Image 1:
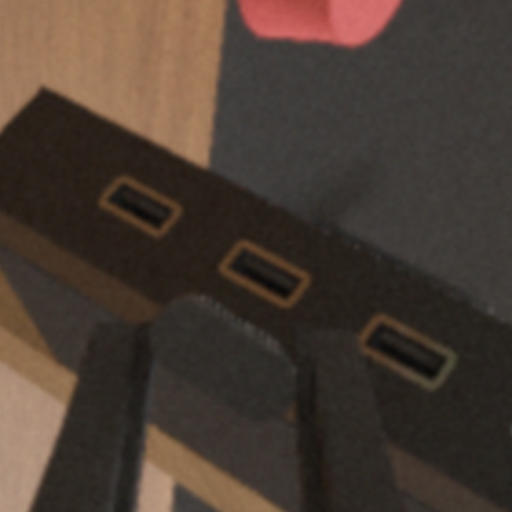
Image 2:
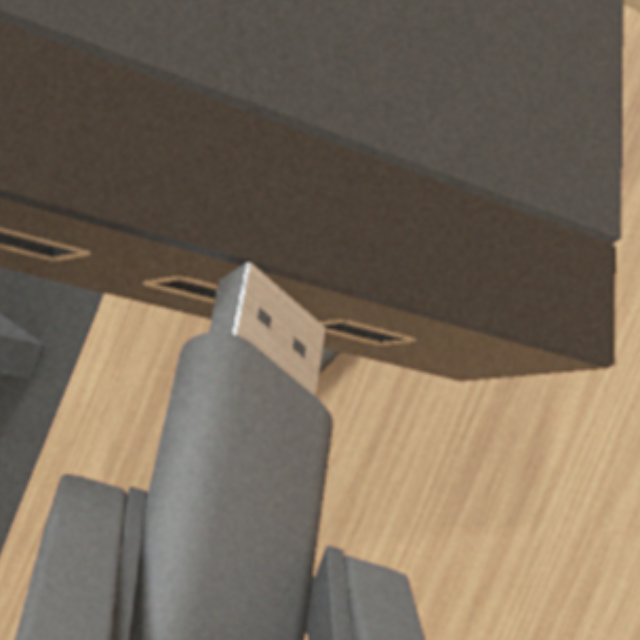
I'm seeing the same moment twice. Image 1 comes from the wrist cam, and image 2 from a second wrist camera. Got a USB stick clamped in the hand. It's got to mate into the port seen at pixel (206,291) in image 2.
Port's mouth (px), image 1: [264, 273]
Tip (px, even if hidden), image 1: [224, 337]
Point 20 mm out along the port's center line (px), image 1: [241, 203]
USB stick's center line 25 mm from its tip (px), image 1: [224, 347]
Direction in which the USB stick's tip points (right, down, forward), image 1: [0.01, 0.12, 0.99]
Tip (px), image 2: [273, 303]
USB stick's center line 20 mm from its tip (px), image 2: [247, 446]
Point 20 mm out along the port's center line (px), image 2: [194, 469]
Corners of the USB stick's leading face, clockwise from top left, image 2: [218, 279], [249, 260], [326, 327], [295, 344]
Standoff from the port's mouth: 3.3 mm
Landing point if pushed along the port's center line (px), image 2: [274, 272]
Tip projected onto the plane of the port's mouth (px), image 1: [228, 348]
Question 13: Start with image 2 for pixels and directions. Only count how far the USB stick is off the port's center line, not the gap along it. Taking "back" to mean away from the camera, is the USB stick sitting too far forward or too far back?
too far forward
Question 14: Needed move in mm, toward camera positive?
-11.8 mm
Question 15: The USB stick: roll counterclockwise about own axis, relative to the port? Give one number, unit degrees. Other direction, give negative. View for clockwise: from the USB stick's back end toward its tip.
2
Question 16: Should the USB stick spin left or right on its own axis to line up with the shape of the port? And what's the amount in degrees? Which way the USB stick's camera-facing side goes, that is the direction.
2° right
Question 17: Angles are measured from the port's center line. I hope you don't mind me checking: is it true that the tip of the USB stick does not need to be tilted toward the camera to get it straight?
No
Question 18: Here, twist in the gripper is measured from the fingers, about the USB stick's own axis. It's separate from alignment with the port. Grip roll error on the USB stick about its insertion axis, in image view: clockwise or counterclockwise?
clockwise
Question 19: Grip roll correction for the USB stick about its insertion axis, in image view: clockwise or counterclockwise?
counterclockwise
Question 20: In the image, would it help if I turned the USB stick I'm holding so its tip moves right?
No
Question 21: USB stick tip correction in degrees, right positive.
-6
